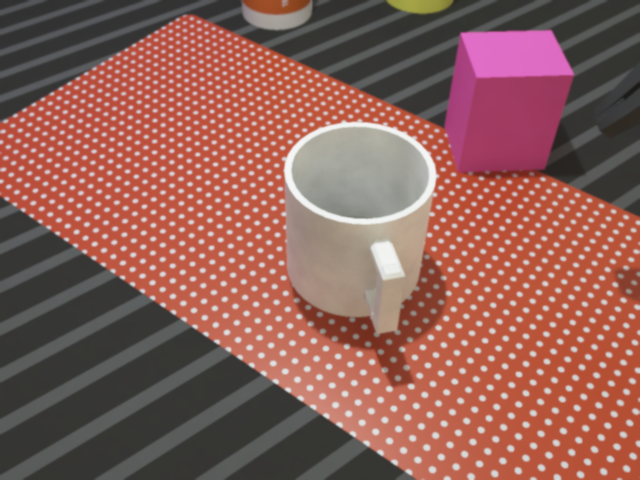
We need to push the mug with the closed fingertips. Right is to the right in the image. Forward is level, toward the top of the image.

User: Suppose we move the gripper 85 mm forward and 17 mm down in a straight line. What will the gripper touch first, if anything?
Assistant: Nothing
